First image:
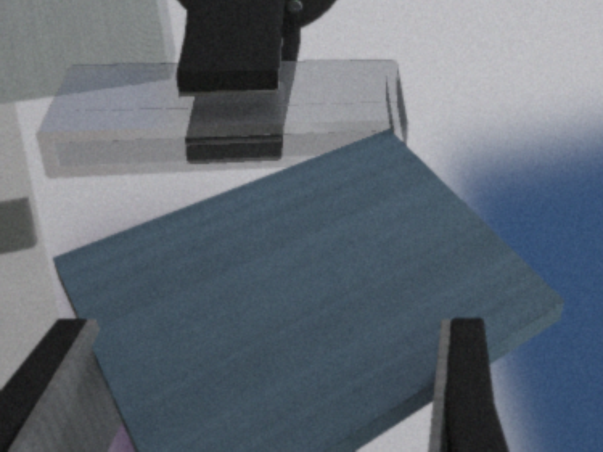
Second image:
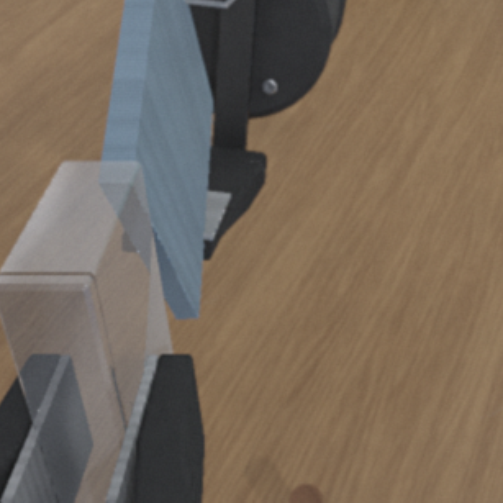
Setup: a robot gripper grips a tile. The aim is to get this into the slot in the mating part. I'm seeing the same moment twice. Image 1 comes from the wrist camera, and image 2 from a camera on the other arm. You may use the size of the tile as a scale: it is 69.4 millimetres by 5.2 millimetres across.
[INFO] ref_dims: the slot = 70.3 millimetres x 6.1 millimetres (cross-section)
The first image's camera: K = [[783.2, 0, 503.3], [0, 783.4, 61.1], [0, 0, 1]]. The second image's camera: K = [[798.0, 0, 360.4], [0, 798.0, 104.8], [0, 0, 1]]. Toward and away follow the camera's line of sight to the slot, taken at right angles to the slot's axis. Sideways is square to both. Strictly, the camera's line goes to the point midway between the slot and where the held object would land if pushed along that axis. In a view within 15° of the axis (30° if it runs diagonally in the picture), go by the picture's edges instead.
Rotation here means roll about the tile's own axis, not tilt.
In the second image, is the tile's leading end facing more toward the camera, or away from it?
toward

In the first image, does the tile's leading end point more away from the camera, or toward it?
away

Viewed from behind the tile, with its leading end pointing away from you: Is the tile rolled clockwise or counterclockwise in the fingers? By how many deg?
9° clockwise

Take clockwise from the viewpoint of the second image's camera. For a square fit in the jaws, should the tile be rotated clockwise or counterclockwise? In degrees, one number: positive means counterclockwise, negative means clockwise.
-9

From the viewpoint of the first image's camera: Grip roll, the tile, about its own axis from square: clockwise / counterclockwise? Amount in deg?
9° clockwise

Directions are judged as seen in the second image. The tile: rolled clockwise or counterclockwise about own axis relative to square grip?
counterclockwise
